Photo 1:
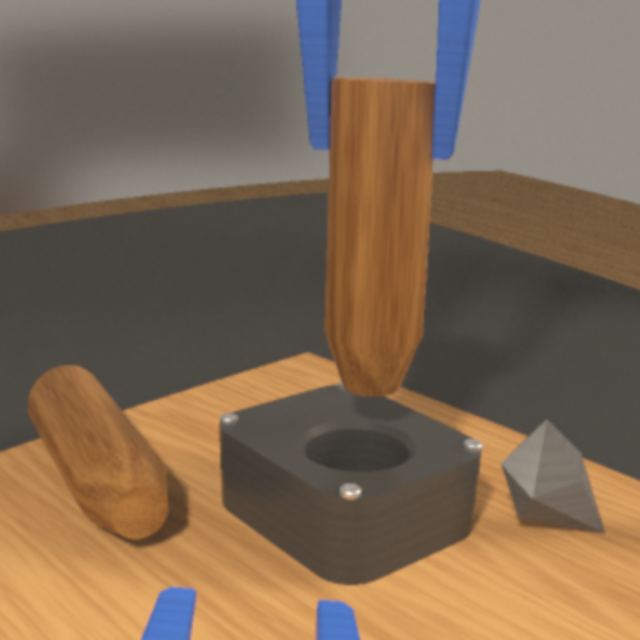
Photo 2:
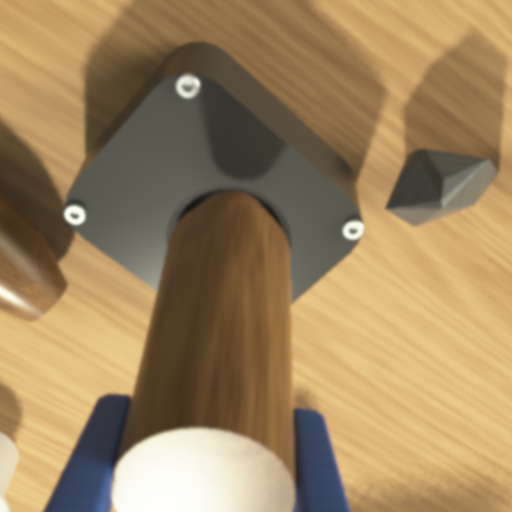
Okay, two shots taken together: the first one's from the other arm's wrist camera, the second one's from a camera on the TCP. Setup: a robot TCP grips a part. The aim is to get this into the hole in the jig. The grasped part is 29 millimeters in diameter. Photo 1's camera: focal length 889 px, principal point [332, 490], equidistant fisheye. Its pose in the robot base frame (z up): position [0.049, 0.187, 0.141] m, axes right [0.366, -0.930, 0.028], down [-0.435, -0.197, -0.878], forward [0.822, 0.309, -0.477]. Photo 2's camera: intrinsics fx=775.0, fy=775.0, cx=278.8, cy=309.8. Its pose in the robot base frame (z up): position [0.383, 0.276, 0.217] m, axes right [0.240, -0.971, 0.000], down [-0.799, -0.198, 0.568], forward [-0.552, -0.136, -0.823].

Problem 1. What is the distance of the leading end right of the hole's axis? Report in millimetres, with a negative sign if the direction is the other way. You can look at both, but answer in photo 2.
0.4
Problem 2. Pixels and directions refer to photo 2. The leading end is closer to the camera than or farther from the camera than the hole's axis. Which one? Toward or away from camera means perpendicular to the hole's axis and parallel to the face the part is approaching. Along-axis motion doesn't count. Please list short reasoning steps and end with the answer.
Photo 2: leading end at [232, 221], hole at [228, 242]
Photo 1: leading end at [370, 385], hole at [357, 444]
Let g be the gap along the axis, d the offset away from photo 2's camera, and s the offset to the right in photo 2
s ≈ 0.4 mm
In photo 2 it looks -5.4 mm out along the axis: 0.5 g + 0.87 d = -5.4
In photo 1 it looks 18.1 mm out along the axis: 0.9 g - 0.42 d - 0.09 s = 18.1
Solving: g = 13.6 mm, d = -14.0 mm
Answer: Closer
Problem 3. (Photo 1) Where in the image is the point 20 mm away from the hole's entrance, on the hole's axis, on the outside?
[359, 382]
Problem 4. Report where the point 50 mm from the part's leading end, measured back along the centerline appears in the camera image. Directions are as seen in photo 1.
[378, 224]
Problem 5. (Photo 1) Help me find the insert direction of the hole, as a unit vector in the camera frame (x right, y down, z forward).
[-0.03, 0.88, 0.48]
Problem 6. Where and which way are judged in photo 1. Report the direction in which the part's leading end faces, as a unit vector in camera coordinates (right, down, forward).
[-0.03, 0.88, 0.48]
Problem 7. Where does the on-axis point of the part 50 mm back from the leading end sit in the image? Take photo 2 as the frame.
[220, 338]
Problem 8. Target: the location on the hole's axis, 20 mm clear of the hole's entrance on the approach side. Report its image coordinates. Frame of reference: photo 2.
[224, 280]
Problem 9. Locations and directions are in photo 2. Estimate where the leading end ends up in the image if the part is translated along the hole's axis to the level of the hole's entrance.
[235, 197]
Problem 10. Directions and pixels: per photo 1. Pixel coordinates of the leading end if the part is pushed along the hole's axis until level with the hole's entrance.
[368, 426]
